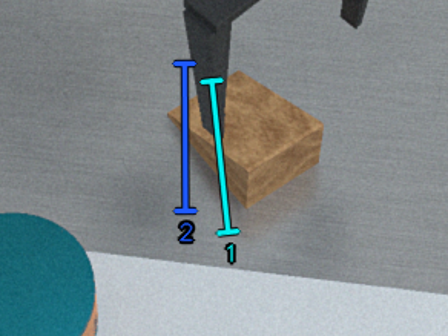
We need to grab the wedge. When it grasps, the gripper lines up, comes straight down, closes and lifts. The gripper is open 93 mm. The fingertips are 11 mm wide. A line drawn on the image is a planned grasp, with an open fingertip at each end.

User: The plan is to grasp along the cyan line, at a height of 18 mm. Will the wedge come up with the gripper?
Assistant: No.
